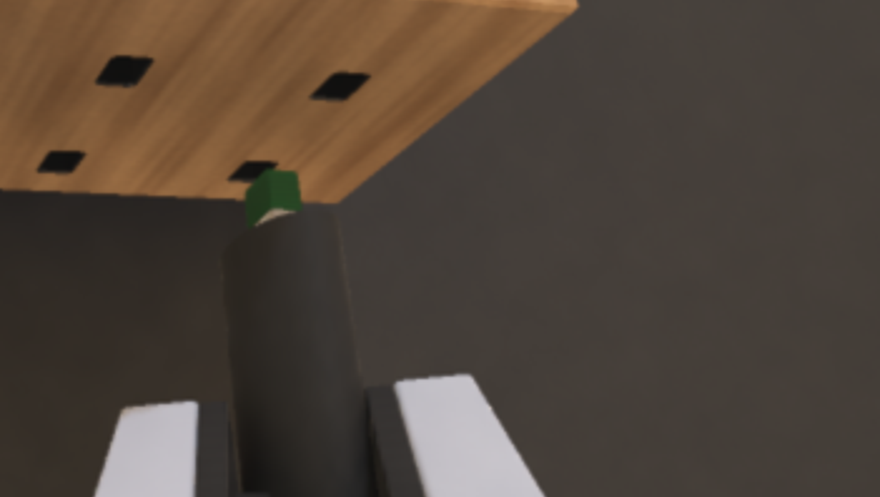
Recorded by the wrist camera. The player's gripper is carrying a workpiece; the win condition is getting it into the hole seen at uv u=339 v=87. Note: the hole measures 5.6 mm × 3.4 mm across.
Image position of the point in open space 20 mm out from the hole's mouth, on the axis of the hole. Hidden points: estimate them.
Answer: x=372, y=307
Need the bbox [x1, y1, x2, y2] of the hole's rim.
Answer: [309, 72, 370, 100]
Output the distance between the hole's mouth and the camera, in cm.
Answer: 12.5 cm
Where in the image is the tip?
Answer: x=270, y=182
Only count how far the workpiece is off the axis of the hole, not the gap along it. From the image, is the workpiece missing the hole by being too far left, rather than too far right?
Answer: Yes
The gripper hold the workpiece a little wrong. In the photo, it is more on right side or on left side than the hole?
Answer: Left side
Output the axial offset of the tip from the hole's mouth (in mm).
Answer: 9.9 mm
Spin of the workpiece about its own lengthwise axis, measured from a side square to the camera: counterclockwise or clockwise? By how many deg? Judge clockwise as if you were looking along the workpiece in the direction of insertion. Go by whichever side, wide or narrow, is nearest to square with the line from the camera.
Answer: Clockwise, 26°
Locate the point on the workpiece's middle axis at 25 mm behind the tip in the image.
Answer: x=307, y=493
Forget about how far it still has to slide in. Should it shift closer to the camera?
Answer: No
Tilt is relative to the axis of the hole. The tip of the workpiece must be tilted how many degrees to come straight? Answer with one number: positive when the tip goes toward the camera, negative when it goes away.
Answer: +3°
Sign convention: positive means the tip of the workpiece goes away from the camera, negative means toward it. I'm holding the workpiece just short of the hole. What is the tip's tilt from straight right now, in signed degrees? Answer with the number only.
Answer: 3
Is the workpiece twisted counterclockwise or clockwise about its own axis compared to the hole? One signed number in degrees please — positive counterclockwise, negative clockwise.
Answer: -2
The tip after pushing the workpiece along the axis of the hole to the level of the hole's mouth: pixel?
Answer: x=257, y=74
